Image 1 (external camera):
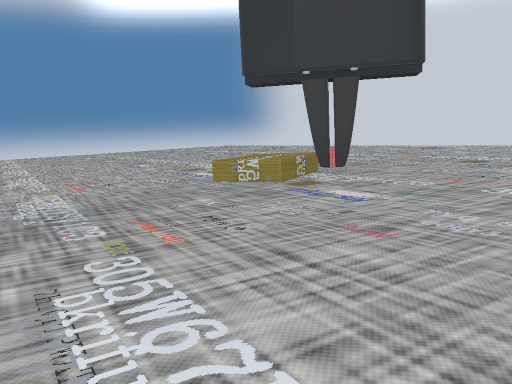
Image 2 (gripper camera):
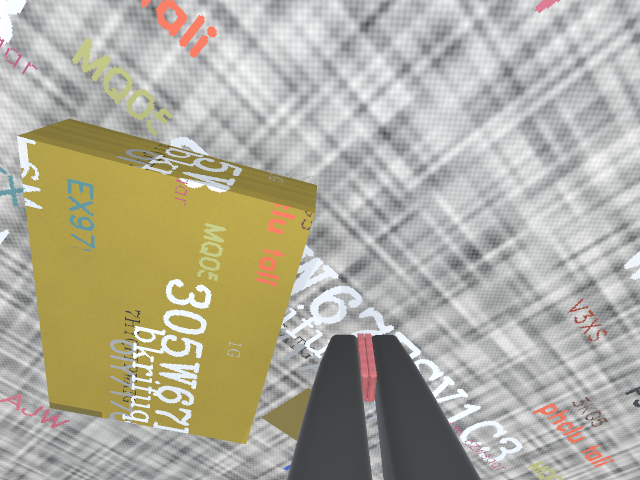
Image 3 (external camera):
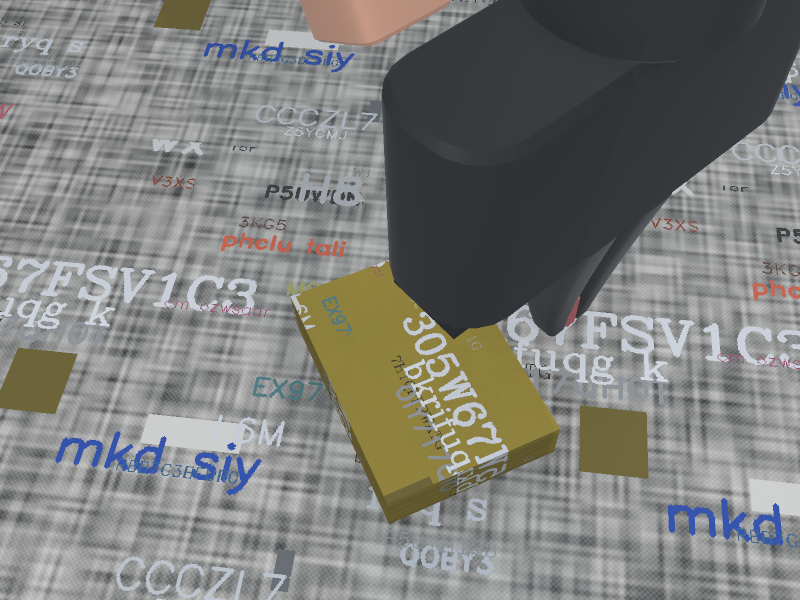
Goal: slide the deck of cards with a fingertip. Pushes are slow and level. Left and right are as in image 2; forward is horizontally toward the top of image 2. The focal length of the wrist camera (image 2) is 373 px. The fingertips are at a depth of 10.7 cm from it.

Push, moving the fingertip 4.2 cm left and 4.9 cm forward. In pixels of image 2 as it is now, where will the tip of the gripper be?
(190, 182)

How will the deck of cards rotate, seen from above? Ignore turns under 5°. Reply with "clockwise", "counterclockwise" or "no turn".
counterclockwise
